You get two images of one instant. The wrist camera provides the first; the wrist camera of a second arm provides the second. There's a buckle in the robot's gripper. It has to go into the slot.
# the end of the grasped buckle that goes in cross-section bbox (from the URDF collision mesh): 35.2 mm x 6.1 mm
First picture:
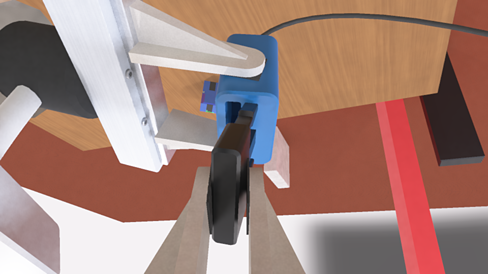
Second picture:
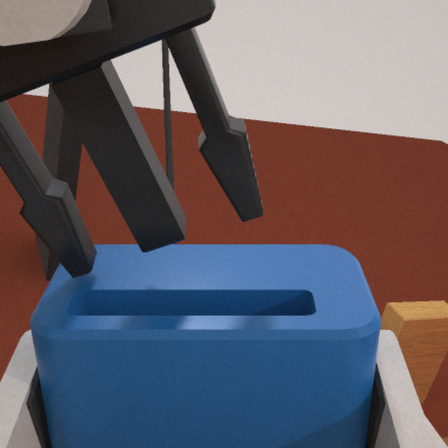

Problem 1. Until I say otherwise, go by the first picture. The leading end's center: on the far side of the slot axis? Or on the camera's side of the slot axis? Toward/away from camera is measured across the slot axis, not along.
Camera's side

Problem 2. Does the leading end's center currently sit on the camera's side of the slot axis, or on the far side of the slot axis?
Camera's side

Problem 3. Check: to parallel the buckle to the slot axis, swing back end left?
No

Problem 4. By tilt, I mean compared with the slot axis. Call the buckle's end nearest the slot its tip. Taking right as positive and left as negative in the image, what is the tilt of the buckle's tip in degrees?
8°

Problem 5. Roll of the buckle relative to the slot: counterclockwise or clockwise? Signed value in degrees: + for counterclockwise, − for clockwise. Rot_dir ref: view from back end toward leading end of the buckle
+1

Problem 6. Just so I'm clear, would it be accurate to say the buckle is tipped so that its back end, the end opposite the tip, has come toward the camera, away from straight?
Yes

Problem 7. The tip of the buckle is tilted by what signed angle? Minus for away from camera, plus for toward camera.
-20°

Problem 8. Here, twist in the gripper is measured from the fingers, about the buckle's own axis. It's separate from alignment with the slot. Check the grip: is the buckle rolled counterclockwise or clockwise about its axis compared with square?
Clockwise
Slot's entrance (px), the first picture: [233, 129]
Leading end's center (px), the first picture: [249, 135]
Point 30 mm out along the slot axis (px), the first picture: [227, 181]
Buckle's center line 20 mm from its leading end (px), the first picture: [241, 157]
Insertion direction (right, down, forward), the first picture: [0.06, -0.74, 0.67]
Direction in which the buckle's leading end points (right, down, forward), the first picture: [0.18, -0.46, 0.87]
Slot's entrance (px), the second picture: [192, 302]
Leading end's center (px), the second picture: [166, 237]
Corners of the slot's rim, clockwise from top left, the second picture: [75, 289], [311, 289], [317, 315], [64, 315]
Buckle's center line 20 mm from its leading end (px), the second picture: [108, 124]
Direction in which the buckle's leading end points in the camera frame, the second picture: [0.34, 0.78, 0.53]
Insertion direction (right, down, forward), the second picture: [0.00, 0.90, 0.44]
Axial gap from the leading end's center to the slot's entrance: 6.9 mm
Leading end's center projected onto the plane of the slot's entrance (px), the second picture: [168, 275]
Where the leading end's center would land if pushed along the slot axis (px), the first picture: [250, 124]
